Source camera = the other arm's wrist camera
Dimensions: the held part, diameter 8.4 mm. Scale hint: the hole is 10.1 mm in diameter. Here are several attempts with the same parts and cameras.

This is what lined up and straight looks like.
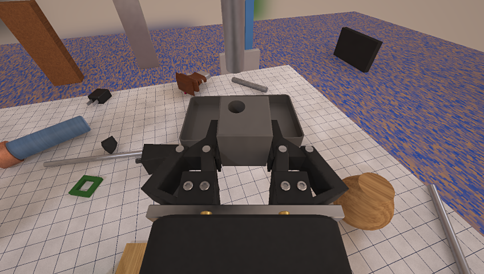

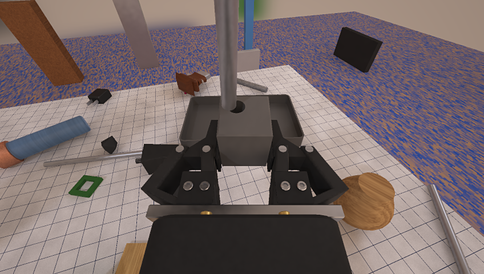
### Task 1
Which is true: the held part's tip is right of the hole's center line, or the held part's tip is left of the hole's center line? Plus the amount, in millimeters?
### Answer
left, 4.2 mm

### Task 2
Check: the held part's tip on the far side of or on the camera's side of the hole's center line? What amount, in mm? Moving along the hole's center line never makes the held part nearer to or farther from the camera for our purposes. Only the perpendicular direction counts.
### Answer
far side, 1.2 mm

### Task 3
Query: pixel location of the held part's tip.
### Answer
[229, 104]

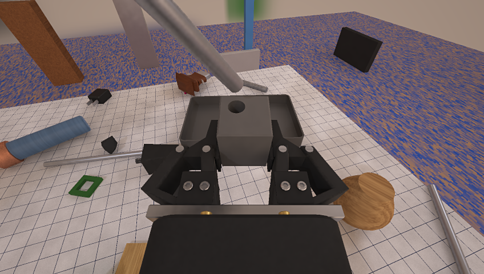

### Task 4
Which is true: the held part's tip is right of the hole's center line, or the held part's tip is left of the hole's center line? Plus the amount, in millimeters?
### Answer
right, 0.3 mm

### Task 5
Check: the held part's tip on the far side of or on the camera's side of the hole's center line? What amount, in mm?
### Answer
far side, 2.1 mm

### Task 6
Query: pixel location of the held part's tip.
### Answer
[236, 85]

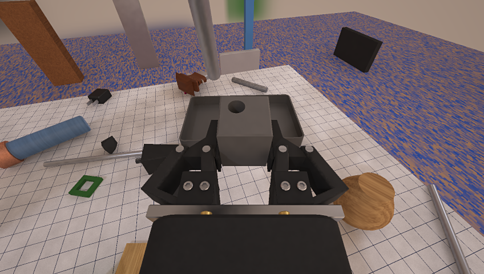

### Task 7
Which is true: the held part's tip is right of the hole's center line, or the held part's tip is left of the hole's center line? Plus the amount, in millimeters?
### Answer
left, 11.6 mm

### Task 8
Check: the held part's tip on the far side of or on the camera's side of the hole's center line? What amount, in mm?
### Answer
far side, 27.5 mm

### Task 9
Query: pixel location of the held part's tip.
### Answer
[214, 74]

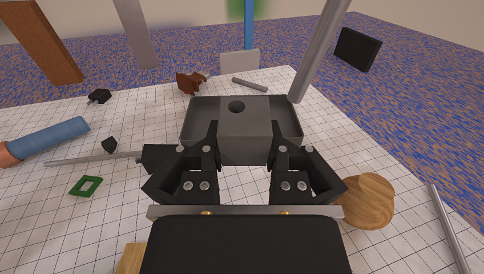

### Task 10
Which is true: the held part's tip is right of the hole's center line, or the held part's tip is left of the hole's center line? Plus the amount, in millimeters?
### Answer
right, 31.3 mm

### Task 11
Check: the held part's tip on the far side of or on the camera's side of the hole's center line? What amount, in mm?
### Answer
far side, 6.4 mm

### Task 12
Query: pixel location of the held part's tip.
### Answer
[293, 98]

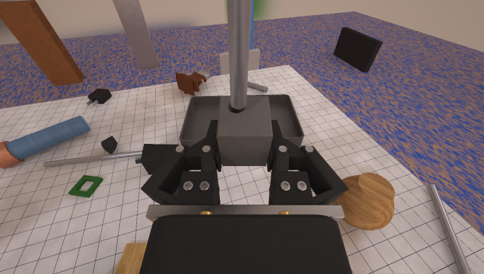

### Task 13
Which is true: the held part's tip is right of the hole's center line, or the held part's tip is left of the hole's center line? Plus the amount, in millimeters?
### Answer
right, 1.2 mm

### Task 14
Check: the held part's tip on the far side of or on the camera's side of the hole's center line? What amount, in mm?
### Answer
camera's side, 4.1 mm

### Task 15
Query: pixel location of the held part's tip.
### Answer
[238, 103]

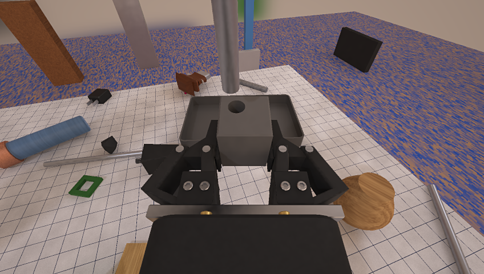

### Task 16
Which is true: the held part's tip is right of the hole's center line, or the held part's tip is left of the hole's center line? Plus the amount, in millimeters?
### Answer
left, 2.5 mm

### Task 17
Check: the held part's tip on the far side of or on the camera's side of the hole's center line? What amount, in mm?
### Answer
camera's side, 4.4 mm

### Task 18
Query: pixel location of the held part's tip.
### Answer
[230, 87]

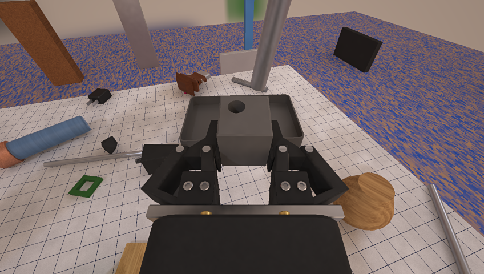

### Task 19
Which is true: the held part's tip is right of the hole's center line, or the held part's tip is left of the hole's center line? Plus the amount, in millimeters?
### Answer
right, 11.6 mm

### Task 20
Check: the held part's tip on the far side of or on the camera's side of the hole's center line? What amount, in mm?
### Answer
far side, 6.5 mm

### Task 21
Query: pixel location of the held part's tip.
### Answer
[257, 85]
